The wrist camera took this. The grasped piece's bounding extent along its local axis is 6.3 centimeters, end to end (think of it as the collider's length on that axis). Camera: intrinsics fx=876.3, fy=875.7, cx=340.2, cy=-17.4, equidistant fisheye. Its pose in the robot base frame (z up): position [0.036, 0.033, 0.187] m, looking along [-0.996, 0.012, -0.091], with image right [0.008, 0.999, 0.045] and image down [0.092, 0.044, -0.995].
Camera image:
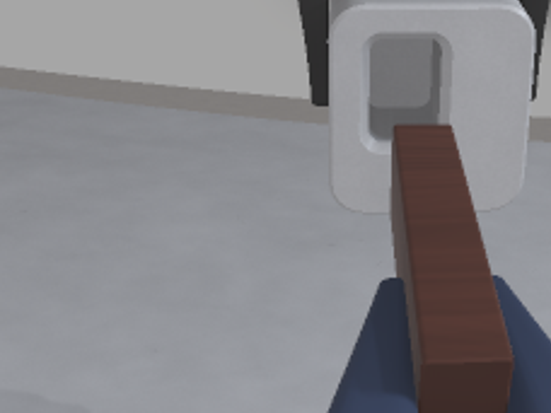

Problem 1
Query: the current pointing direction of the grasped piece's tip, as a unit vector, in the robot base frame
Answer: [-0.98, 0.00, 0.18]
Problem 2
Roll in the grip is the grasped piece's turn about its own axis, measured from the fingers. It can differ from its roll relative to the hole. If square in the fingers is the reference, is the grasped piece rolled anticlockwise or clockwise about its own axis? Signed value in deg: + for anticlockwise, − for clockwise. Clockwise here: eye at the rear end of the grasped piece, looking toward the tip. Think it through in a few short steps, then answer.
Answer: Across its tip, its midline runs from [391, 171] to [449, 170]
Square in the fingers, that would run from [391, 171] to [449, 170]
So it's rolled about 0°
So: 0
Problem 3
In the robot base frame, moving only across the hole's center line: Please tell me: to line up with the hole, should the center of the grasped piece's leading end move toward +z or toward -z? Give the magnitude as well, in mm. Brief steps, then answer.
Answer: Move to the right ≈ -0.3 mm, along [0.04, 0.97, 0.23]
Move further from the camera ≈ -4.4 mm, along [-0.18, 0.23, -0.96]
z: -0.3 × 0.23 + -4.4 × -0.96 = 4.2 mm
So: +z, 4.2 mm
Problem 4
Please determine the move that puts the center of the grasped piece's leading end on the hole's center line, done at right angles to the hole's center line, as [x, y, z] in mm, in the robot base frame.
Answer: [0.8, -1.3, 4.1]
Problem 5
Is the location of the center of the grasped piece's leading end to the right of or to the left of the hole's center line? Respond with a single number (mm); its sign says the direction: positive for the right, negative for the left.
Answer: +0.3
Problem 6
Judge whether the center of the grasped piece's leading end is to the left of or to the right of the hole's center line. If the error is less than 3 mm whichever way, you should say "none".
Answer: none
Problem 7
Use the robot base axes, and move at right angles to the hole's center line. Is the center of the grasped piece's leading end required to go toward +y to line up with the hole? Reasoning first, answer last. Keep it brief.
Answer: Move to the right ≈ -0.3 mm, along [0.04, 0.97, 0.23]
Move further from the camera ≈ -4.4 mm, along [-0.18, 0.23, -0.96]
y: -0.3 × 0.97 + -4.4 × 0.23 = -1.3 mm
So: No
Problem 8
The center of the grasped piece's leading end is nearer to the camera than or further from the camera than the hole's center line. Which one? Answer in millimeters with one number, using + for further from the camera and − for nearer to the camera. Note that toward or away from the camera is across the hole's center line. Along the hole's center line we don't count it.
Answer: +4.4
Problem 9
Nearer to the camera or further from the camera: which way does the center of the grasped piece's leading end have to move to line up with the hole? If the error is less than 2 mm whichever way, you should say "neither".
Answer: Nearer
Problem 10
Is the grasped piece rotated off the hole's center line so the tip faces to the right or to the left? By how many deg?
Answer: 0°
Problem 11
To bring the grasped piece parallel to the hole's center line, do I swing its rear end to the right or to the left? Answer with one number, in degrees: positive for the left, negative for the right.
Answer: 0
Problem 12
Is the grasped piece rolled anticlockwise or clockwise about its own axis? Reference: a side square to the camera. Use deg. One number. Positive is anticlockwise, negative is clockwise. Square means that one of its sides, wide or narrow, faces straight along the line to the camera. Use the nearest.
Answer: -11
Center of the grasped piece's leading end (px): [420, 171]
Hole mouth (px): [405, 95]
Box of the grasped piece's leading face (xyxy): [389, 123, 452, 216]
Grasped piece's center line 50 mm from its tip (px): [451, 350]
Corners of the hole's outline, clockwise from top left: [370, 41], [443, 41], [438, 145], [368, 145]
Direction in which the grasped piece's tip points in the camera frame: [0.00, -0.27, 0.96]
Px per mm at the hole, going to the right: 4.9
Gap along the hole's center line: 24.7 mm
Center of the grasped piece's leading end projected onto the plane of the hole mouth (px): [410, 114]
